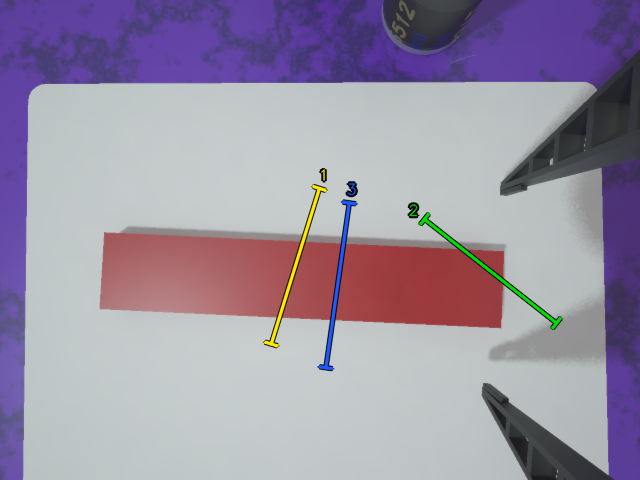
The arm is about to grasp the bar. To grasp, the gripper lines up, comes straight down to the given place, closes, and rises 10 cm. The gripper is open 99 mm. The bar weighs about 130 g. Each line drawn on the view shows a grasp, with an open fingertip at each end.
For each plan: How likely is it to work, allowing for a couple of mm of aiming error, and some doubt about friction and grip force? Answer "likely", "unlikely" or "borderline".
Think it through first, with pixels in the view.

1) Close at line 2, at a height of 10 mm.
Open fingertips: (424, 219) and (556, 323)
Way in: clear.
The fingers overlap it by 5 mm from their tips.
They meet a corner or a slope.
That's too steep for friction to hold.
Answer: unlikely
